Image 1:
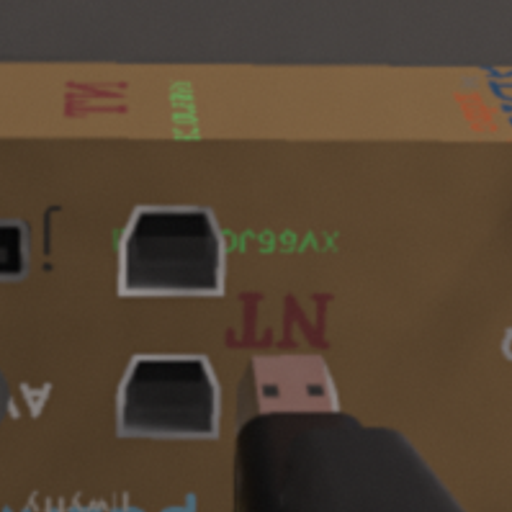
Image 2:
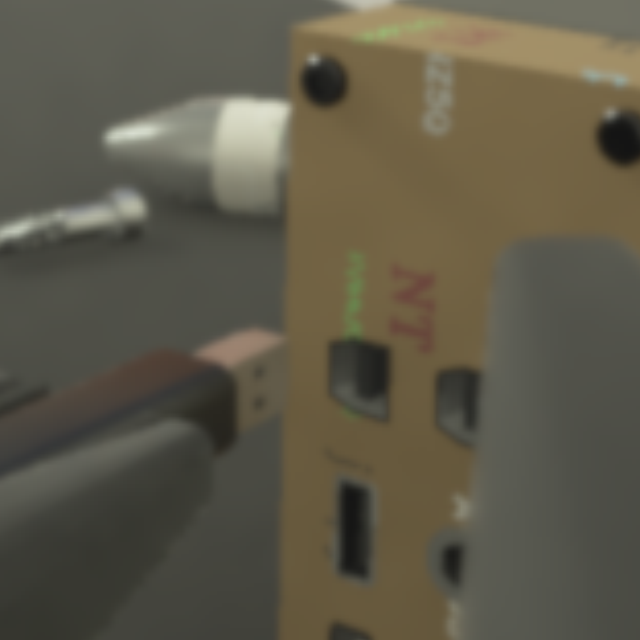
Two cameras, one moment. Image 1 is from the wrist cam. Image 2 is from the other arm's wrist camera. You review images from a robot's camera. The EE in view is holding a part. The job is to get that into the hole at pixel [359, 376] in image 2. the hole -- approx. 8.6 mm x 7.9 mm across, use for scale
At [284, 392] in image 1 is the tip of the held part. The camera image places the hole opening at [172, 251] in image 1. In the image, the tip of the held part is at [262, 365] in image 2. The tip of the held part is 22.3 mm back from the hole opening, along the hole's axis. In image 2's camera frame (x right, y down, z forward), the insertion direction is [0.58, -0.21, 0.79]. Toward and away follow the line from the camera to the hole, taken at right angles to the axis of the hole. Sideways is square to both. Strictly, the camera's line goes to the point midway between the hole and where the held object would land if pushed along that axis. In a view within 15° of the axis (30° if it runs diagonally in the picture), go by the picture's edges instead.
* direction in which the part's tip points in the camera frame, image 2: [0.55, -0.21, 0.81]
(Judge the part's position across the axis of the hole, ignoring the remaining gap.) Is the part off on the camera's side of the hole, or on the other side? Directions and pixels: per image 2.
the camera's side
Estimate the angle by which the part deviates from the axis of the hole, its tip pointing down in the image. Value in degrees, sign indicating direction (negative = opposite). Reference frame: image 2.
-1.0
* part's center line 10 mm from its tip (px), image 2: [206, 392]
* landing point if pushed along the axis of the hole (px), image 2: [378, 312]
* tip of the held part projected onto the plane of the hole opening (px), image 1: [264, 275]
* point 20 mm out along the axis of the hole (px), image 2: [256, 427]
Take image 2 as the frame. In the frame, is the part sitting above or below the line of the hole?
Above
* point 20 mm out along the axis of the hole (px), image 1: [179, 353]
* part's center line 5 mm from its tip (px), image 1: [290, 425]
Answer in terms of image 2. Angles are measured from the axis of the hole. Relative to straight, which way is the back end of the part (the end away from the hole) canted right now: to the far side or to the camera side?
Camera side
